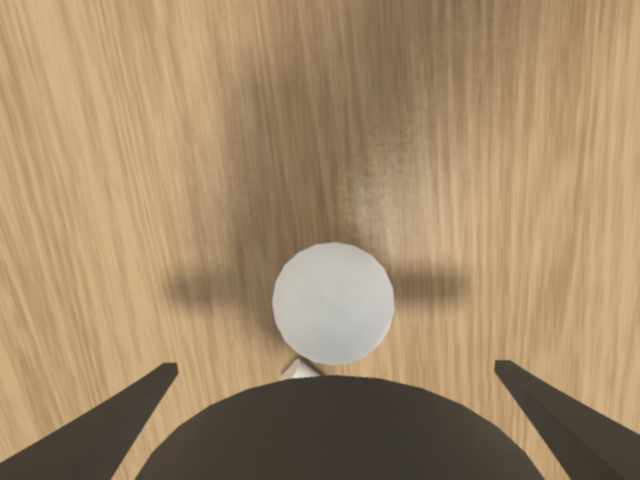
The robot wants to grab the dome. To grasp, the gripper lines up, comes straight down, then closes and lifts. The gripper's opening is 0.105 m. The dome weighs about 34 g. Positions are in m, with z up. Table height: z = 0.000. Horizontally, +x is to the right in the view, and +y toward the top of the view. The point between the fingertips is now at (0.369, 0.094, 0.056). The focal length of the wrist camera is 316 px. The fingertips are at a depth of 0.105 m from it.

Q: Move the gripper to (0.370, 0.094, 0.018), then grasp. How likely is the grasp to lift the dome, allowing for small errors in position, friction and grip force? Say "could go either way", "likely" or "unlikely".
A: could go either way
